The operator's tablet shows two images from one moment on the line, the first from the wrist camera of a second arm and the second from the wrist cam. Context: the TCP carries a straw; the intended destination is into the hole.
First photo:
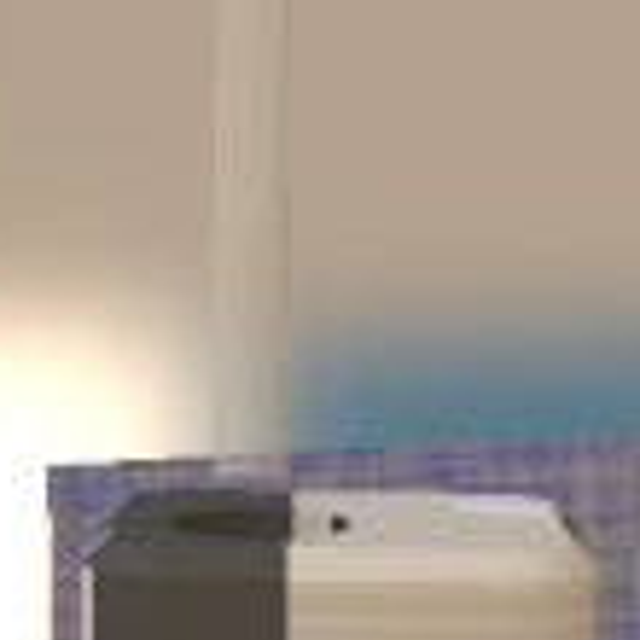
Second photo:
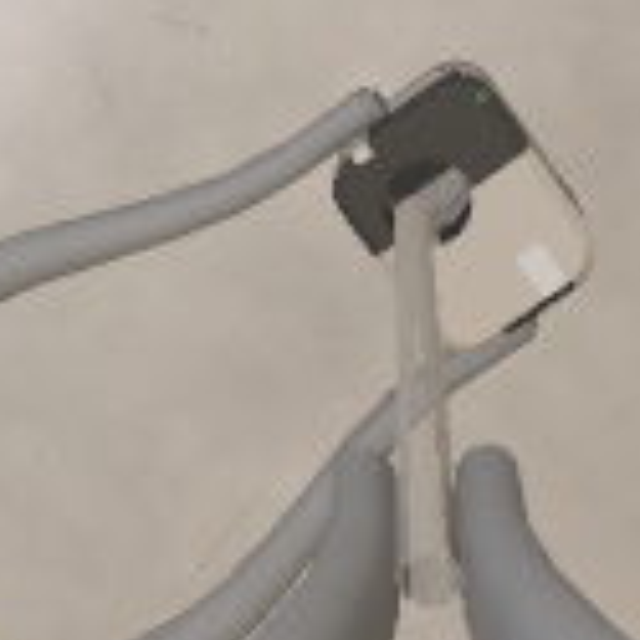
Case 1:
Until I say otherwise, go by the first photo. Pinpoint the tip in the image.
(250, 472)

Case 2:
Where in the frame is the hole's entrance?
(260, 523)

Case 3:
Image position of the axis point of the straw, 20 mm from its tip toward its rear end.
(252, 207)

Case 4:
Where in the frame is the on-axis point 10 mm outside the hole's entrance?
(261, 395)

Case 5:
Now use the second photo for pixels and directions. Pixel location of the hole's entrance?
(427, 203)

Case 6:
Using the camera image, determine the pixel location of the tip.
(412, 214)

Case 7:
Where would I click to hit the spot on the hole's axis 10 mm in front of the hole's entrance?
(428, 215)

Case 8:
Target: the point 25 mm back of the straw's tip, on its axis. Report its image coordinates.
(413, 248)

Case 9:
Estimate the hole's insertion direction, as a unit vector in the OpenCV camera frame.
[0.02, -0.28, 0.96]

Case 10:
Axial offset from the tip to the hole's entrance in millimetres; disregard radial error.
4.3 mm

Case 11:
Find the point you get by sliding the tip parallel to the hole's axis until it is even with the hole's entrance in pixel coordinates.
(411, 208)

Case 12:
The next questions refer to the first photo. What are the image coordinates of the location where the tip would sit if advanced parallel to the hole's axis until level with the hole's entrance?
(249, 528)

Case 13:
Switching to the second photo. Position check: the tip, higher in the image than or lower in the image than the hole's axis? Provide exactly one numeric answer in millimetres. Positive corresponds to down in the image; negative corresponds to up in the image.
0.9

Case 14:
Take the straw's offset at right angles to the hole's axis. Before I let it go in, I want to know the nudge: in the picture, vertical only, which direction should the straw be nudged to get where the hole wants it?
Up
